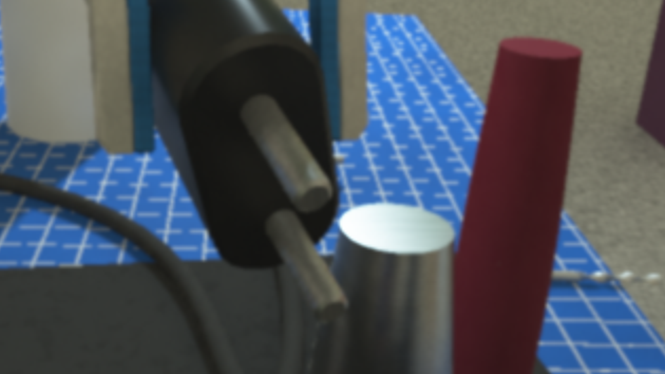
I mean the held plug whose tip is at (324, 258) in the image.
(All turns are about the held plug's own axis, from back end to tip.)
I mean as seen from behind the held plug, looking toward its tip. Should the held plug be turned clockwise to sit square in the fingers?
No

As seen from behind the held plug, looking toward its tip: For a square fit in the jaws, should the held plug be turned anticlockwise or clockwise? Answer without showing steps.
Anticlockwise

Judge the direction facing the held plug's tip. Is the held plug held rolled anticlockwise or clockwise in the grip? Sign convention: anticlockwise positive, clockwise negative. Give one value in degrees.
18

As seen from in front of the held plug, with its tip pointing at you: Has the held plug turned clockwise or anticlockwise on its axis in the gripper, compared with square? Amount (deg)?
Anticlockwise, 18°
